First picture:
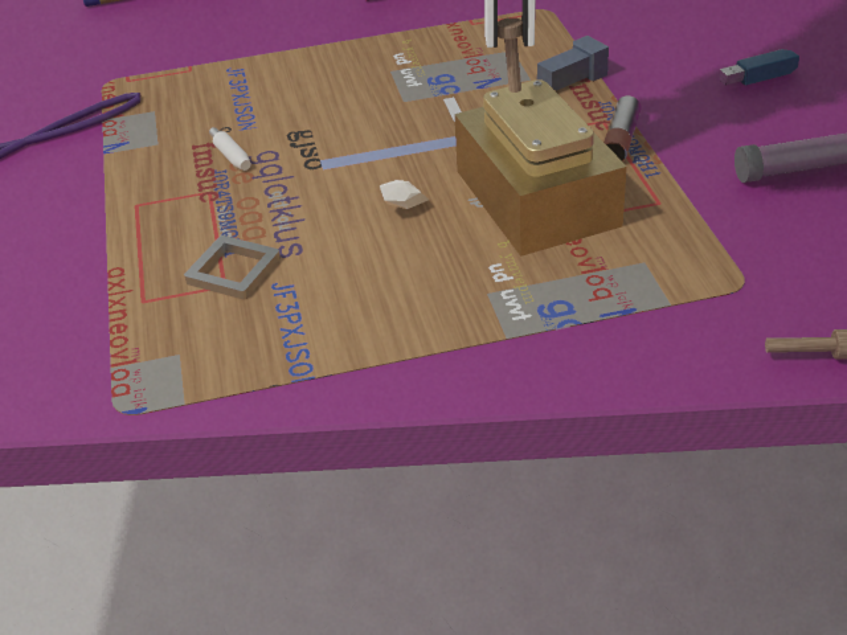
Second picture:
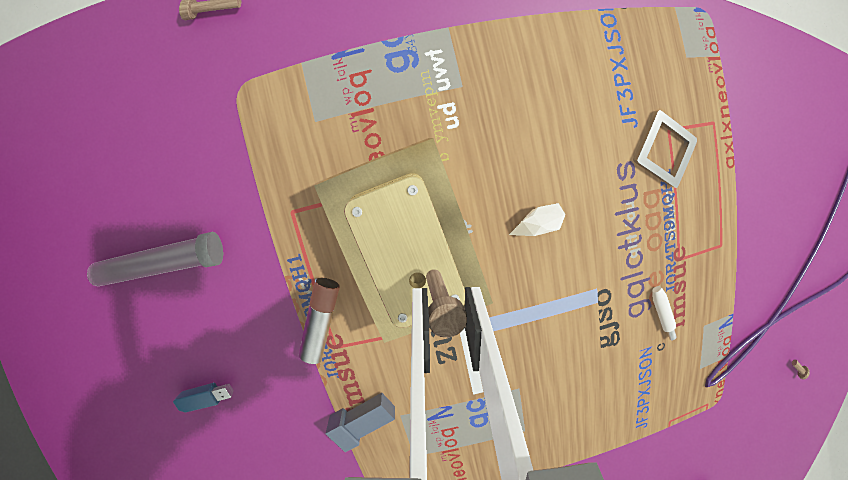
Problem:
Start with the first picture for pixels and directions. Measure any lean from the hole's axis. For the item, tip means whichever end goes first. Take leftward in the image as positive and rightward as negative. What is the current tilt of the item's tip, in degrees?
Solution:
-4.5°

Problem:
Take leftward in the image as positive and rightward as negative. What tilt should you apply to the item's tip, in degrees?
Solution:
4.5°

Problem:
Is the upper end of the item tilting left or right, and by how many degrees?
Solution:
Left, 4.5 degrees

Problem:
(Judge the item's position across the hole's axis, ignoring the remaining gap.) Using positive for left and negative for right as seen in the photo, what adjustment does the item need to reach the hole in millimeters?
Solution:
-5.7 mm

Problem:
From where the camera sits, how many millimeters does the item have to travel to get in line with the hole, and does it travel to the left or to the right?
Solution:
5.7 mm, to the right

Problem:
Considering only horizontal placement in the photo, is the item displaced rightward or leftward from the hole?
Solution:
It's displaced leftward.

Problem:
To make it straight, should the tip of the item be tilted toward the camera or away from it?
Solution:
The tip should be tilted 5.6° away from the camera.

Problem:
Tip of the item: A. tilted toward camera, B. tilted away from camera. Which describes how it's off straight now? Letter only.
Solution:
A

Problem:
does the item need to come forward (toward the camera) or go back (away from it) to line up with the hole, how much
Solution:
back, 6.0 mm

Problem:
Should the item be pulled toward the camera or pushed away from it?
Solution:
pushed
